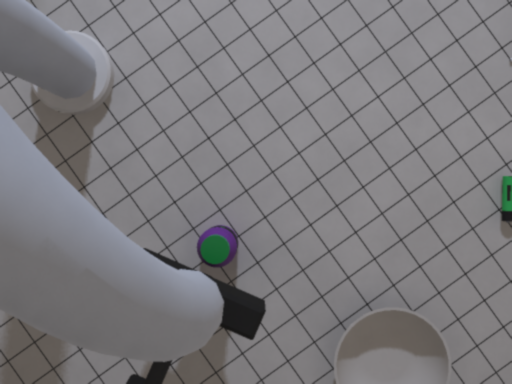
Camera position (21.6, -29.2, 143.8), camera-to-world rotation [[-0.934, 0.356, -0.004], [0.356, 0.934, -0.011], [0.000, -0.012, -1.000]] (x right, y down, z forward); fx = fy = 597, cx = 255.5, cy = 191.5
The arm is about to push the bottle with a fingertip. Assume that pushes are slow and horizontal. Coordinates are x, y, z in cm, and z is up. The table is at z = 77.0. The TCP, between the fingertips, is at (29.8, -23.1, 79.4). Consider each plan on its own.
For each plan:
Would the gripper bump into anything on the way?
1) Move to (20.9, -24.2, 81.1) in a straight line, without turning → Yes.
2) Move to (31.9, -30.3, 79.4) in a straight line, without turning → Yes.
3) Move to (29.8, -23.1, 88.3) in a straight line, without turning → No.
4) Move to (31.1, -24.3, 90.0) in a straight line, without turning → No.
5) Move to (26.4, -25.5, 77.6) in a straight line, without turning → Yes.
